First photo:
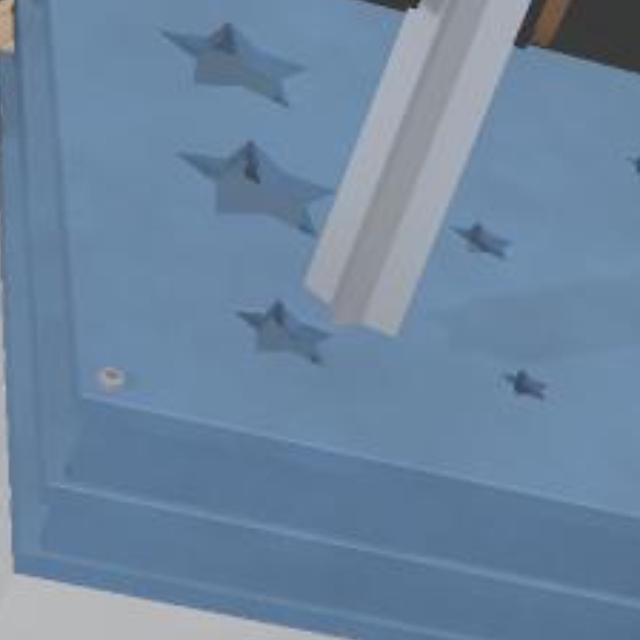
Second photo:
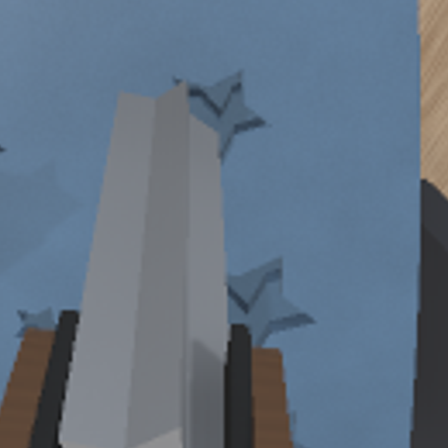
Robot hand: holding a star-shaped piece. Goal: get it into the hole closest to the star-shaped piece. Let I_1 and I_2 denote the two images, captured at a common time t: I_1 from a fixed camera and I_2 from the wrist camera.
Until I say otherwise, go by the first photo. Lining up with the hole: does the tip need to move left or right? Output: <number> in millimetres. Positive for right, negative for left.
-9.9

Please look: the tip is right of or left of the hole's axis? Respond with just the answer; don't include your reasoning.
Right

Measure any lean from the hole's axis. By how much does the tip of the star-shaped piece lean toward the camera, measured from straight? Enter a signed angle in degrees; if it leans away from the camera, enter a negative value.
-2°

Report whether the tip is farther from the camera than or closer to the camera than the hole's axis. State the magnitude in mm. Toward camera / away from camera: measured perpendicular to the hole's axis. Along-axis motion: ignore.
Closer, 2.1 mm
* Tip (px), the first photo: (356, 304)
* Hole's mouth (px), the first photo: (286, 330)
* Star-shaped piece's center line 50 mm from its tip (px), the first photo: (448, 70)
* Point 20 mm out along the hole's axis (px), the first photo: (323, 239)
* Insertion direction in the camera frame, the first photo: [-0.35, 0.84, 0.42]
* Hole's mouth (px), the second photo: (214, 116)
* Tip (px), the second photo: (162, 126)
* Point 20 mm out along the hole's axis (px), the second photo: (213, 169)
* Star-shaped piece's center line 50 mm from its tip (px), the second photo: (150, 299)
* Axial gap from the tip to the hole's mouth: 11.7 mm
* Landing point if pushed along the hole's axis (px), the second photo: (165, 97)
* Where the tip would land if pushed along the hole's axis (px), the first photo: (334, 357)
